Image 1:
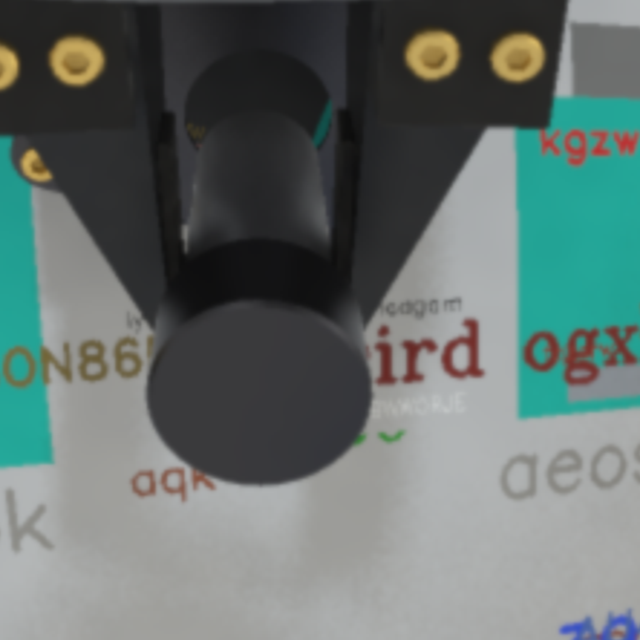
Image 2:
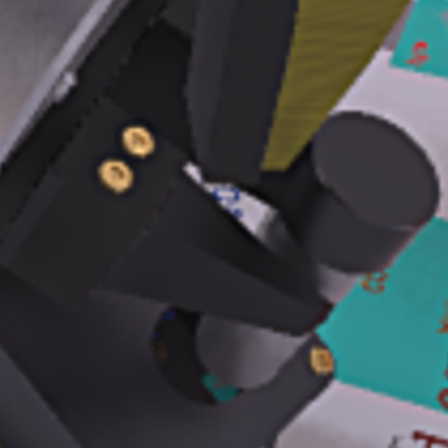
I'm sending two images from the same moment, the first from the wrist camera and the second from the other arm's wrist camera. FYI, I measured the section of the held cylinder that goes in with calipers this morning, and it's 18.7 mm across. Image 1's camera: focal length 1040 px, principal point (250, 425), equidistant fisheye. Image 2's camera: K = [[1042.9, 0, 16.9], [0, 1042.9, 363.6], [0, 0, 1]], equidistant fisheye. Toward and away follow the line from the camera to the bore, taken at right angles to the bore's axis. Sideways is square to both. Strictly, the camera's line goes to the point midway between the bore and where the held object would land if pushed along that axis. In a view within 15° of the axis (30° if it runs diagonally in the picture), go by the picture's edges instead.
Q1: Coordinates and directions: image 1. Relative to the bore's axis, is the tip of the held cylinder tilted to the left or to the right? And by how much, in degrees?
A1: 0 degrees
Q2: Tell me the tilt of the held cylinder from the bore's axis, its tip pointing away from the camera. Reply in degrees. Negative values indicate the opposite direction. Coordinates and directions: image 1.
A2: 9
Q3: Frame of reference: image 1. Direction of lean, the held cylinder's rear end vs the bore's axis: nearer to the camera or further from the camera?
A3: nearer
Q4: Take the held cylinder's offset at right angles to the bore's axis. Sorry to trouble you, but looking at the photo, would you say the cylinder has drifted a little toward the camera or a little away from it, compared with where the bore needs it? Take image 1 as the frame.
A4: away
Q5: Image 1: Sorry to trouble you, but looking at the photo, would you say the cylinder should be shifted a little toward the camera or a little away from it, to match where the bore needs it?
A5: toward
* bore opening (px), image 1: (258, 115)
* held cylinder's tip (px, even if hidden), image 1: (257, 164)
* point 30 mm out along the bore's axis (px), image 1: (260, 220)
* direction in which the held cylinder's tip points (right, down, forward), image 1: [0.00, -0.60, 0.80]
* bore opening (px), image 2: (201, 351)
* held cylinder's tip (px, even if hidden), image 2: (236, 349)
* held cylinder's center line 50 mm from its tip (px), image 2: (342, 214)
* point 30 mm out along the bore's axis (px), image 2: (275, 292)
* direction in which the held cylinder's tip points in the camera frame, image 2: [-0.18, 0.44, 0.88]
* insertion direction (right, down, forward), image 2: [-0.32, 0.36, 0.88]
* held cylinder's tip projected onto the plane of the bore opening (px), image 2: (217, 363)
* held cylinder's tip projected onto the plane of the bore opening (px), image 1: (257, 138)
